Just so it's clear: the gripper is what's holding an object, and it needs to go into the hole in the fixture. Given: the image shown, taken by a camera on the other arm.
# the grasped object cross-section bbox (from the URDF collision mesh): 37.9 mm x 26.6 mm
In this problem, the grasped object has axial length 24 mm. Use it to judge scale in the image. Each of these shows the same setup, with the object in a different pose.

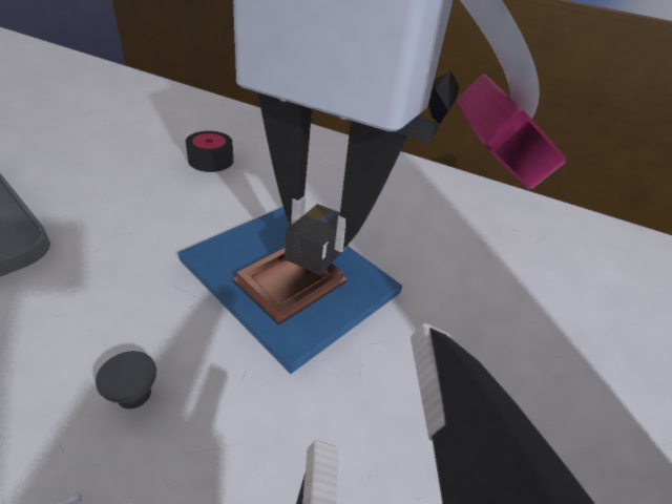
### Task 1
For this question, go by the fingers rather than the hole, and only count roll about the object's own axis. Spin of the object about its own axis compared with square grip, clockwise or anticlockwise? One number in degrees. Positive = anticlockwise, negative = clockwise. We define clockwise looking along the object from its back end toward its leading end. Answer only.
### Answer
0
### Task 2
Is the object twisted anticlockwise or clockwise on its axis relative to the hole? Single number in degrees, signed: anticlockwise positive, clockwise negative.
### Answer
17
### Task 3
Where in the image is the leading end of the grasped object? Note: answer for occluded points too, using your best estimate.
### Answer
[317, 252]
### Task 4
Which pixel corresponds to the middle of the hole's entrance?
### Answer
[291, 272]
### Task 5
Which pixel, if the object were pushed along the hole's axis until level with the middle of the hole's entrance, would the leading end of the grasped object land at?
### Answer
[316, 260]
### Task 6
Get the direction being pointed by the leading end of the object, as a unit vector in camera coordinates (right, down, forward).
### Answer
[-0.11, 0.78, 0.62]
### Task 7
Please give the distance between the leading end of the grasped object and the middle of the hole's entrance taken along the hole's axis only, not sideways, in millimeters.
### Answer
6.7 mm

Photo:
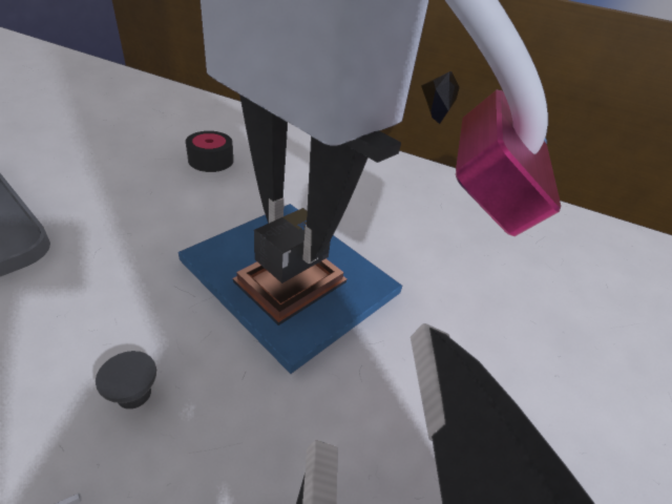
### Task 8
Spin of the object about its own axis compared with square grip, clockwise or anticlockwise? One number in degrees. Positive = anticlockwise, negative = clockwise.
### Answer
0
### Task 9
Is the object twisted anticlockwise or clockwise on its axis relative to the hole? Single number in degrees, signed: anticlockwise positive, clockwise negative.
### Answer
0
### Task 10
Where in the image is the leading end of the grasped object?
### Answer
[292, 258]
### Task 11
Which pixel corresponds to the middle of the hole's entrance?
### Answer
[291, 272]
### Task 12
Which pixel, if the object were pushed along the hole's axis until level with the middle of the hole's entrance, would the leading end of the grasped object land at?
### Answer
[291, 272]
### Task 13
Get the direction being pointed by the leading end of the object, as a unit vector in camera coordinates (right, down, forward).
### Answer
[-0.12, 0.74, 0.66]
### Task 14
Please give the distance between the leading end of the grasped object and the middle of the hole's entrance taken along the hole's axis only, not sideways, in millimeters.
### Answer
11.8 mm

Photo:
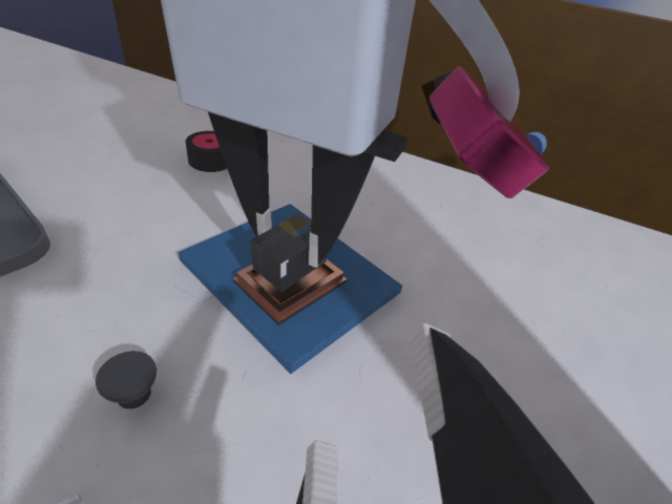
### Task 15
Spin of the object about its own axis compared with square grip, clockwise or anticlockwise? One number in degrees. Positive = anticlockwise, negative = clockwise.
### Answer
-18
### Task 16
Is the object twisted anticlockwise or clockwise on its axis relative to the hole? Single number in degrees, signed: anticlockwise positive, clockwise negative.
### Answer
2
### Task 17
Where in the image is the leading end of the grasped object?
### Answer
[290, 265]
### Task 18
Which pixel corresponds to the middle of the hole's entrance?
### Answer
[291, 272]
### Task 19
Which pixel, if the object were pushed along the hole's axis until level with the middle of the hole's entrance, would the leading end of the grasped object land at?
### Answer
[289, 275]
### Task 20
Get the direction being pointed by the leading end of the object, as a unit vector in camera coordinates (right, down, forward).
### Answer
[-0.08, 0.72, 0.69]
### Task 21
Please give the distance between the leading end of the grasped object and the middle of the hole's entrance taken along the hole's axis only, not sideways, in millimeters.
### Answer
8.5 mm

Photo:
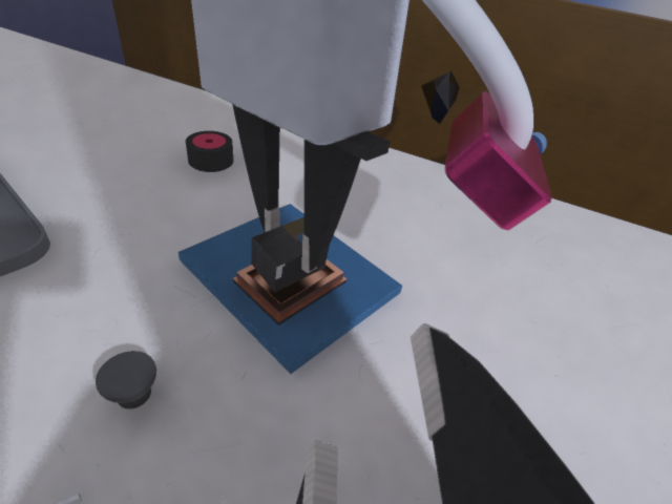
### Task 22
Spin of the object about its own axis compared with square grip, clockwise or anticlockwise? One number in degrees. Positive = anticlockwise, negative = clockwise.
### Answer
-6
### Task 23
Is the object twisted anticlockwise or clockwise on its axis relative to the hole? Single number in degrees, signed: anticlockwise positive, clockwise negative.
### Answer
-5
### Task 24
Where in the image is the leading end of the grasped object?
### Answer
[288, 266]
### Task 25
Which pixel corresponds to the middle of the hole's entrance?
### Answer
[291, 272]
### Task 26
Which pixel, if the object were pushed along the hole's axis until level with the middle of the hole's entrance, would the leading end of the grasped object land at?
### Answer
[288, 273]
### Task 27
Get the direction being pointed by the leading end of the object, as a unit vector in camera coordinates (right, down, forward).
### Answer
[-0.17, 0.67, 0.72]
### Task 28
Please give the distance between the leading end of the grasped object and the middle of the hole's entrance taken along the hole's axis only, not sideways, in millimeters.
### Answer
6.4 mm

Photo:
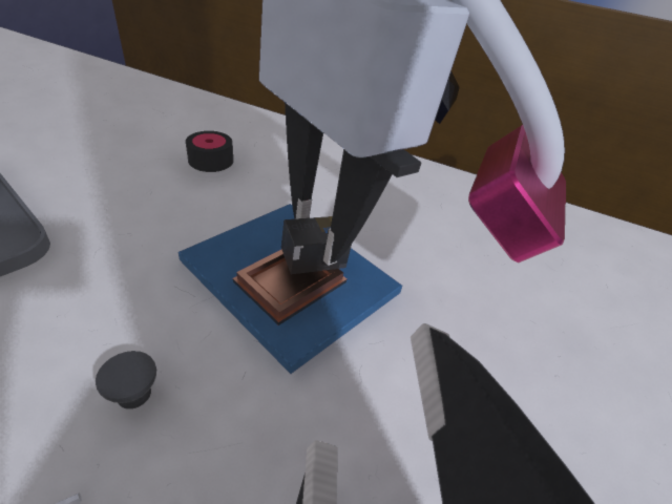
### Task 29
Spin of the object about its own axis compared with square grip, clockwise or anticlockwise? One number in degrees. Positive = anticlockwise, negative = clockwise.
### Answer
-17
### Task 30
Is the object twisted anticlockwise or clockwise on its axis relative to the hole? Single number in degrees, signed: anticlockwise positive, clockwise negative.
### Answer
-25
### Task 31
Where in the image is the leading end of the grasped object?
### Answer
[313, 258]
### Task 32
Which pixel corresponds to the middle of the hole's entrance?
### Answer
[291, 272]
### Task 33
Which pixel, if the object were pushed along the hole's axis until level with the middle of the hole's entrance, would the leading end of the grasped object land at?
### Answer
[313, 259]
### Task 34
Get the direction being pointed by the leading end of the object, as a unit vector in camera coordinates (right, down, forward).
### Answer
[-0.17, 0.74, 0.65]
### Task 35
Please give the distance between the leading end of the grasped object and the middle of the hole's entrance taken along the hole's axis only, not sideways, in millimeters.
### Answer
1.3 mm

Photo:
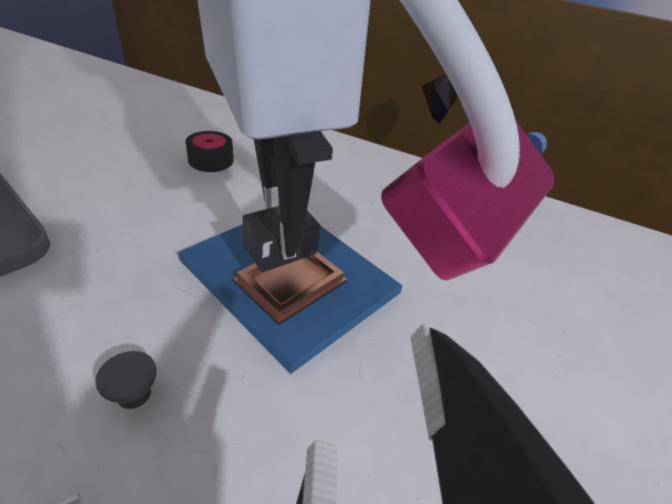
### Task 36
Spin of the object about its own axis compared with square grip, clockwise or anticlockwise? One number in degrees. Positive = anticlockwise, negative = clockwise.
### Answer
12
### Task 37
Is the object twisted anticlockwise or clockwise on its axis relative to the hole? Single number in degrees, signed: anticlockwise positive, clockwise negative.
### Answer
-10
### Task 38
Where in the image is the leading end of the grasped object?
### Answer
[279, 249]
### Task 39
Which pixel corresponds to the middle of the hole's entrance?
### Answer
[291, 272]
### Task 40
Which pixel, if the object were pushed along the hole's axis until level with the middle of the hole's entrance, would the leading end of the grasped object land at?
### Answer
[279, 268]
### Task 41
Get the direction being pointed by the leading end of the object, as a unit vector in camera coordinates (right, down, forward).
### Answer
[-0.17, 0.71, 0.69]
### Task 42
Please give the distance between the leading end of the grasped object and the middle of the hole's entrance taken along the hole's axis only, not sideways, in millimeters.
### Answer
16.1 mm

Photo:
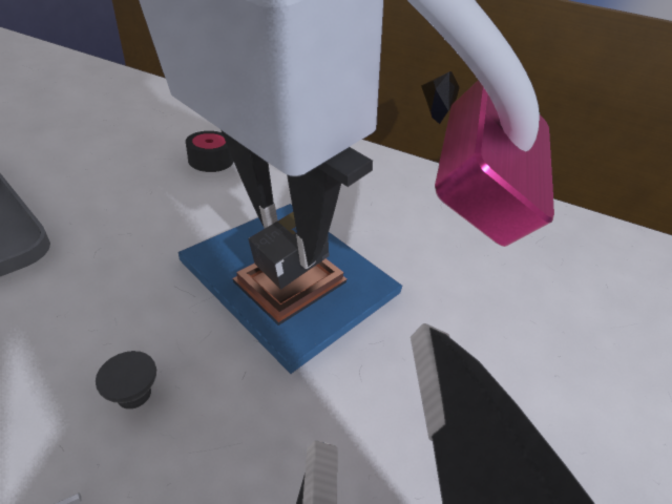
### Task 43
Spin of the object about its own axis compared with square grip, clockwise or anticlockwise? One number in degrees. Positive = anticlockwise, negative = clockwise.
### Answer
-2
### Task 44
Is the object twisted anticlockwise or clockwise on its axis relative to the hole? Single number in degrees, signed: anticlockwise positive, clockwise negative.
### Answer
-2
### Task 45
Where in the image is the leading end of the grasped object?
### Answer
[292, 260]
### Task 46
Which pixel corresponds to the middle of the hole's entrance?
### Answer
[291, 272]
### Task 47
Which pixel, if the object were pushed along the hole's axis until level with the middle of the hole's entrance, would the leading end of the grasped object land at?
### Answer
[291, 274]
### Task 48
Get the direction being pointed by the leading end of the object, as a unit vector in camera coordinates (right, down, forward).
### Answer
[0.01, 0.65, 0.76]
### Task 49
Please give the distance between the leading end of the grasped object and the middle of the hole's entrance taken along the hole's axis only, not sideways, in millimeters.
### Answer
12.4 mm

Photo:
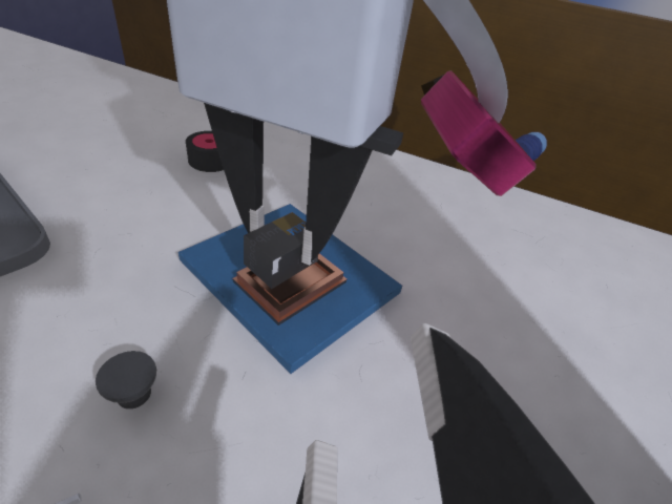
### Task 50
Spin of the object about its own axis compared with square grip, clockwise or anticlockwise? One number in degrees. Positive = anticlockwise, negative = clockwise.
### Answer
-20
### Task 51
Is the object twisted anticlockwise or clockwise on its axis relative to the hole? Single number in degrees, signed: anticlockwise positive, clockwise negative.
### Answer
2
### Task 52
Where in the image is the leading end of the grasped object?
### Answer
[281, 263]
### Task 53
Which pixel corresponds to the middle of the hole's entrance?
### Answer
[291, 272]
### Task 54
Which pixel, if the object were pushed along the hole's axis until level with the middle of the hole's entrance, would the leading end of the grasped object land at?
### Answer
[280, 272]
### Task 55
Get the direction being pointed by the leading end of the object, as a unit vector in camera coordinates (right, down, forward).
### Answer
[-0.15, 0.72, 0.68]
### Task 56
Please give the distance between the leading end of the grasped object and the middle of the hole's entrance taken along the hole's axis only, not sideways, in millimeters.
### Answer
8.3 mm
